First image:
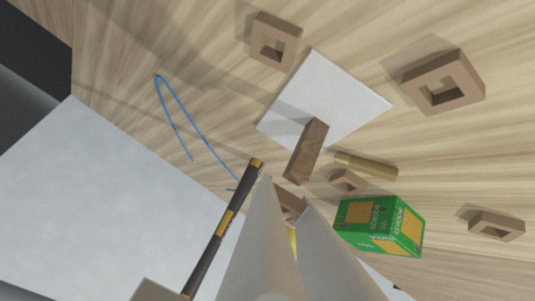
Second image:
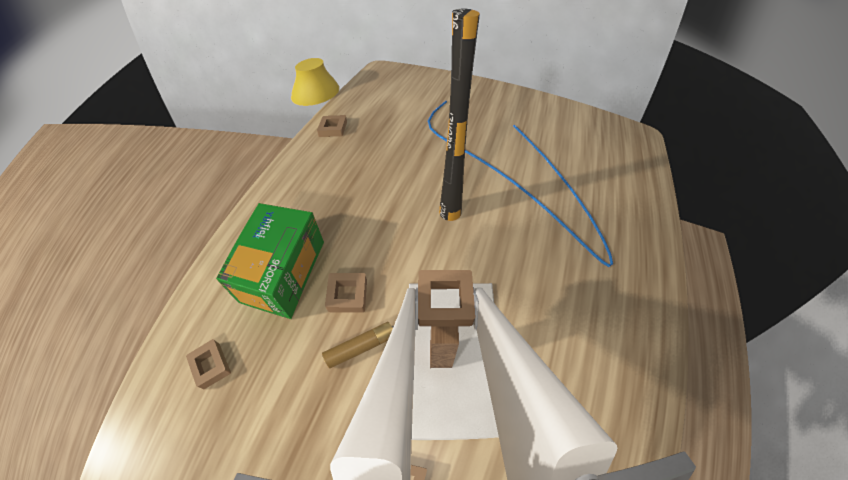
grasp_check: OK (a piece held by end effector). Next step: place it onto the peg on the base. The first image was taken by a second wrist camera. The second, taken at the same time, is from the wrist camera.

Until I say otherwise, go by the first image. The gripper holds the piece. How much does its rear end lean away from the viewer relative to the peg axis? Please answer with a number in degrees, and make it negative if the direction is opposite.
0
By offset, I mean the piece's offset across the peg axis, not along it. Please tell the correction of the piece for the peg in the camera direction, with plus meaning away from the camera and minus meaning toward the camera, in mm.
-10 mm
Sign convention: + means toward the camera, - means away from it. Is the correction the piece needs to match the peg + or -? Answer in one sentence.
The correction is +.
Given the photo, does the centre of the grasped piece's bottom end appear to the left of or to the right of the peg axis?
Left
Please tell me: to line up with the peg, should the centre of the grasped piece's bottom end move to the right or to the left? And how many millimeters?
Right, 3 mm
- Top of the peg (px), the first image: (294, 179)
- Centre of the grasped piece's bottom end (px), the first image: (282, 195)
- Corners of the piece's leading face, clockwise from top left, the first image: (260, 190), (273, 181), (307, 202), (290, 207)
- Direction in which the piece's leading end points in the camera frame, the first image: [0.41, -0.79, 0.46]
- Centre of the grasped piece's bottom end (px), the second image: (445, 302)
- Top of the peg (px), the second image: (445, 330)
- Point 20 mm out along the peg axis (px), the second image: (447, 313)
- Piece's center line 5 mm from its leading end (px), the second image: (445, 297)
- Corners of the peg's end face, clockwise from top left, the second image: (431, 318), (458, 318), (459, 343), (431, 343)
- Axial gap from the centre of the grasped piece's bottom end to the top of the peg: 9 mm
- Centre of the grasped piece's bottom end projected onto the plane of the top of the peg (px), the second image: (444, 310)
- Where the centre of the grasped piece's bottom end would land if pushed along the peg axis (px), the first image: (287, 183)
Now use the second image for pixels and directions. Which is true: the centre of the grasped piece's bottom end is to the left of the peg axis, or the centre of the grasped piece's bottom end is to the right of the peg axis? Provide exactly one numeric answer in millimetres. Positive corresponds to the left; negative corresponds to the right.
2
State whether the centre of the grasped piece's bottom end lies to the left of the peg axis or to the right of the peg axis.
Left
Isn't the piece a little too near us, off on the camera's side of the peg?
No
